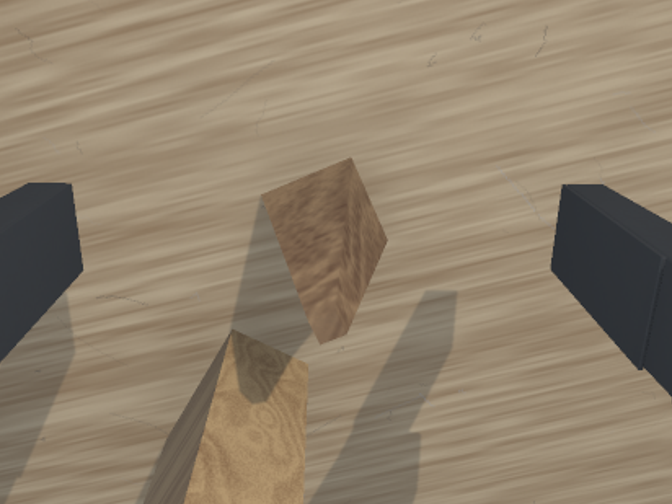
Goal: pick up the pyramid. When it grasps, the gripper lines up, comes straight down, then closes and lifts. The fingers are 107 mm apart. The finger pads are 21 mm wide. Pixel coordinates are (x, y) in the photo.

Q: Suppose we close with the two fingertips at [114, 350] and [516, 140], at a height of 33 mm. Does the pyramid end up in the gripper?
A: Yes.
